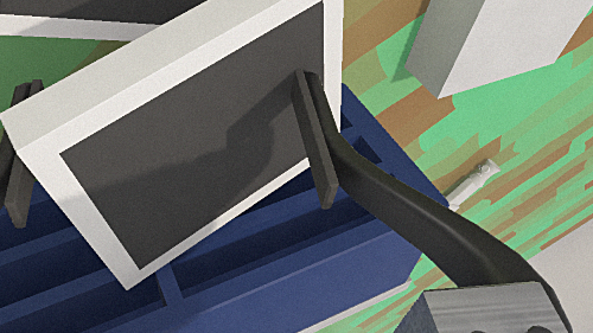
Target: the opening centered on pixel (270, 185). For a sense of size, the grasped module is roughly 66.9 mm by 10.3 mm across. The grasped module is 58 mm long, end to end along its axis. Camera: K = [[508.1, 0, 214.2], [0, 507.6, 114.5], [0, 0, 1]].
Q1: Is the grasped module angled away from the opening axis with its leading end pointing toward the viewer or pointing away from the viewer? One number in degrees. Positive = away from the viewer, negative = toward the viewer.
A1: 3.6
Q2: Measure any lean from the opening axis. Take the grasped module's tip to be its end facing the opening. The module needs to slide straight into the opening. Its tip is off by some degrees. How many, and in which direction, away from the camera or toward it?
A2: 3.6 degrees, away from the camera.
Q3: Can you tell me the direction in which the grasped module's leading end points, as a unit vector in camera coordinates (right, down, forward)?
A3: [0.17, 0.63, 0.75]
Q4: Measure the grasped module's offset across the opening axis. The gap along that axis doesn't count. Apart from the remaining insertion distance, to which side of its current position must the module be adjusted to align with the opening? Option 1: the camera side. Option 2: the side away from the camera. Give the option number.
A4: 2
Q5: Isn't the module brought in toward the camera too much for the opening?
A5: Yes
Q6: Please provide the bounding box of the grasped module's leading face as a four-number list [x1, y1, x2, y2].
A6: [109, 124, 339, 290]
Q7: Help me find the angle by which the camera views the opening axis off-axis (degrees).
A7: 35.2°
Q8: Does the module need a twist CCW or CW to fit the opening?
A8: It needs a 9.8° twist CW.
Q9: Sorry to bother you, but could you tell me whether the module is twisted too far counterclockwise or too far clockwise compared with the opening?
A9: Counterclockwise
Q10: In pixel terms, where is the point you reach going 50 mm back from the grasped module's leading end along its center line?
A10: [189, 66]
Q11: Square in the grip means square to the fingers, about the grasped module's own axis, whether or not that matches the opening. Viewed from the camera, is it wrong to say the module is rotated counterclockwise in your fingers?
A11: No
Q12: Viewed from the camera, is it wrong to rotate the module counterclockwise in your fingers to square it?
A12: Yes
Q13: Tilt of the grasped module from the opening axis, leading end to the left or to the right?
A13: Right
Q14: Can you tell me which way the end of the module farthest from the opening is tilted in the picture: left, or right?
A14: Left
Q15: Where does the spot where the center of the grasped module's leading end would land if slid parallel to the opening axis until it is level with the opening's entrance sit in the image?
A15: [228, 211]
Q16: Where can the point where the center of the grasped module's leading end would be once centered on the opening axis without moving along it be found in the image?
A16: [271, 174]
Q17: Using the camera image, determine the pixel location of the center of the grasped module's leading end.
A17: [228, 200]
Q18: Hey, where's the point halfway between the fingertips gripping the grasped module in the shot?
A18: [171, 85]
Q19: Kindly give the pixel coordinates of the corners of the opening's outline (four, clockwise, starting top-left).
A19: [149, 211], [360, 135], [382, 161], [162, 246]
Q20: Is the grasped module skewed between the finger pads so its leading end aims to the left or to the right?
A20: Right
